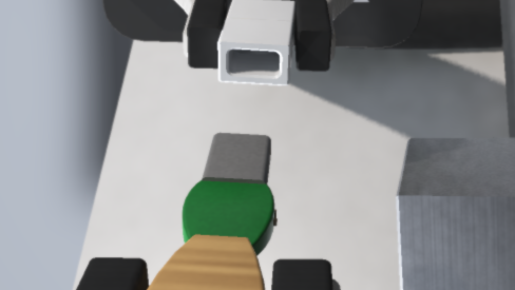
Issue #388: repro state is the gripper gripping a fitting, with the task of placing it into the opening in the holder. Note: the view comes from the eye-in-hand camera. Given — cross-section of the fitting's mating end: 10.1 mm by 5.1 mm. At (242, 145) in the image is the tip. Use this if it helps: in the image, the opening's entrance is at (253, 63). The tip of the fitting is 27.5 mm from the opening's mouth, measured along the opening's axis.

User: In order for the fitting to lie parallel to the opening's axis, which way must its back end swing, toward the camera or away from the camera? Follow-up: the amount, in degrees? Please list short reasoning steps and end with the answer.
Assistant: If it were straight, the fitting would be seen about 34° from end-on
It's seen about 33° from end-on
Its back end leans 34 - 33 = 1° toward the camera, so its tip points away from the camera
Answer: 1° away

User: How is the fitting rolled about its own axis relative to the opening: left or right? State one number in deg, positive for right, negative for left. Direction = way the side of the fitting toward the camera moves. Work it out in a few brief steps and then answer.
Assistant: Across its tip, its midline runs from (214, 144) to (269, 147)
Matched to the opening, that would run from (214, 144) to (269, 147)
So it's rolled about 0°
Answer: 0

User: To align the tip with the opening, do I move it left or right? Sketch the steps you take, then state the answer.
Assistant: Tip at (242, 145), opening at (253, 63)
Gap along the axis ≈ 27.5 mm
Pushed straight in, it lands at (257, 72)
Its miss has a component of 5.6 px right
Scale that way ≈ 4.81 px/mm
Offset = 5.6 / 4.81 = 1.2 mm
Answer: Left

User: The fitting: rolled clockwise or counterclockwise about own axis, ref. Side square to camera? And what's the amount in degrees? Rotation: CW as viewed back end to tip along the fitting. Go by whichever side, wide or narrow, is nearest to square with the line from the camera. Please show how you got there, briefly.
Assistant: Across its tip, its midline runs from (214, 144) to (269, 147)
Square to the camera, that would run from (215, 140) to (269, 150)
So it's rolled about 9° counterclockwise
Answer: 9° counterclockwise

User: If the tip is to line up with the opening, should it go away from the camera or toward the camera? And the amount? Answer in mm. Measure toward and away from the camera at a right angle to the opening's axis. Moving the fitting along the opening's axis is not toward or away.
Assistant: 1.9 mm toward

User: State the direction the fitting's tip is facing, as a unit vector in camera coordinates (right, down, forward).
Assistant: [0.03, -0.44, 0.90]
